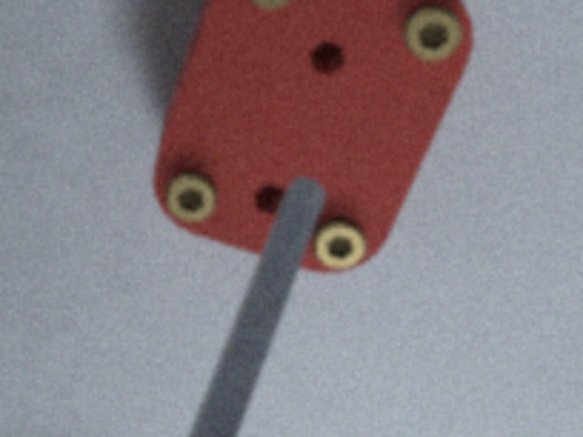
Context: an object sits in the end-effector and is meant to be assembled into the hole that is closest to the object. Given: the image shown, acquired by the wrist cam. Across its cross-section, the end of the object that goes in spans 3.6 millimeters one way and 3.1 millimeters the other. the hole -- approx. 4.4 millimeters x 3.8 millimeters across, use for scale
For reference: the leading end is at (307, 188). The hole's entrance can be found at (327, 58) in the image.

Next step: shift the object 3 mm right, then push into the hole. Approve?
Not yet. Tilt the object's back end 20.0° right and 20.1° closer to the camera, pivoting on its leading end. Roll it 19.1° clockwise, as seen from its back end. Then make that move, and slide it straight in.
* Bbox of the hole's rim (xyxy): [309, 41, 344, 75]
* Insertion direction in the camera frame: [0.11, -0.40, 0.91]
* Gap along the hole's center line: 34 mm
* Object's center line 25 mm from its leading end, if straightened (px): (320, 344)
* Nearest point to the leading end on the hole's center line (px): (346, 187)
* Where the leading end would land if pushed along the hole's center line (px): (297, 59)
